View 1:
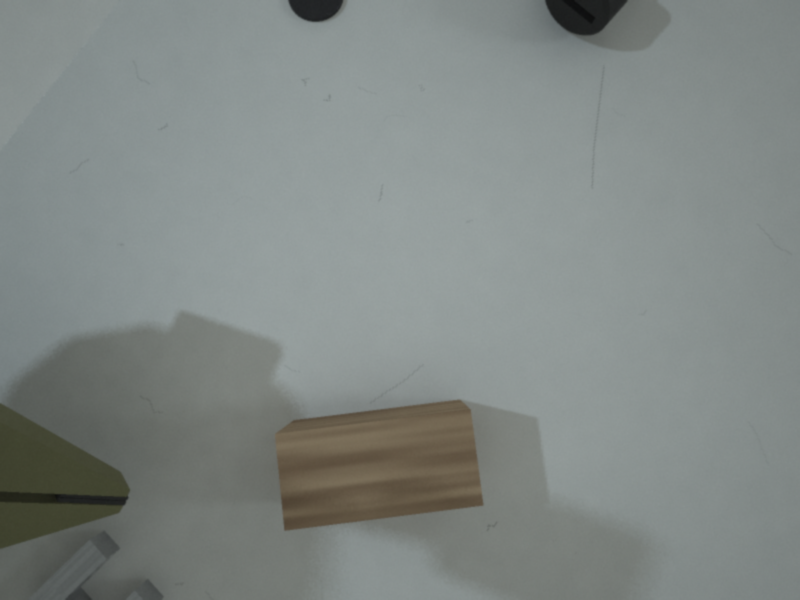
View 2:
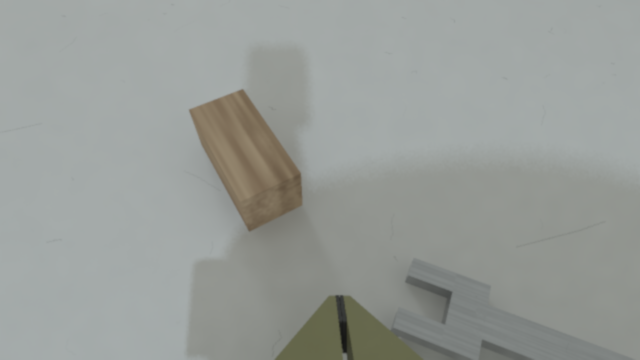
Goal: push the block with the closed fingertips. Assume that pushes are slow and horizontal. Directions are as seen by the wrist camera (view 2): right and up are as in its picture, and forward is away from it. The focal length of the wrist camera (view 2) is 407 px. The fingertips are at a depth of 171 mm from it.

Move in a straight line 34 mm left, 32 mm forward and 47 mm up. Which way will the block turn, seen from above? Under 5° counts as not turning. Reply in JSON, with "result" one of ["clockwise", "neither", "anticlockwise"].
{"result": "neither"}

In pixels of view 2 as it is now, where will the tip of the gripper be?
(267, 194)

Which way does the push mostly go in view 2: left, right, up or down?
up

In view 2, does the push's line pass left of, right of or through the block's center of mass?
Through it

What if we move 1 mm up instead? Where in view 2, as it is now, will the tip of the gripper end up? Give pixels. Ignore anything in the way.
(339, 306)

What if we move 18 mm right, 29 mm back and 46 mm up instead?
(394, 202)
